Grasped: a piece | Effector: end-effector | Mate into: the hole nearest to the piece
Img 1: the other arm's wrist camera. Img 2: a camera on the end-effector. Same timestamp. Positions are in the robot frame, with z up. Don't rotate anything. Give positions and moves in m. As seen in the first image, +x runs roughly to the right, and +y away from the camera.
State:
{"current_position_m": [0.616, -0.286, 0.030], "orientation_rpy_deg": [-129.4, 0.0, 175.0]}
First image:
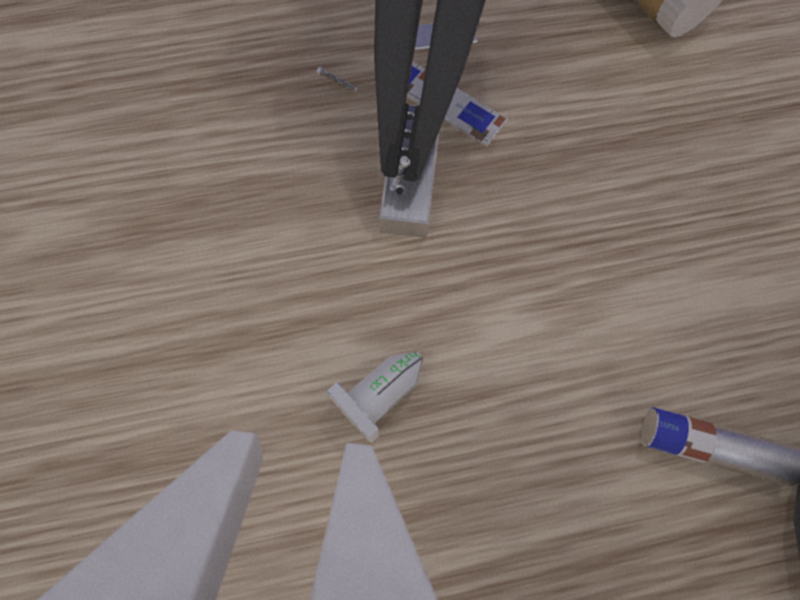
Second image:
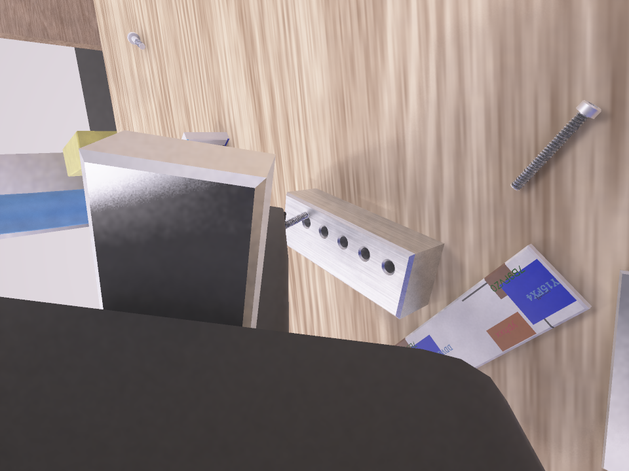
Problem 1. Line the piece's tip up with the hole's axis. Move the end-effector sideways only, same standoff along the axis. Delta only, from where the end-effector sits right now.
[0.004, 0.000, 0.000]
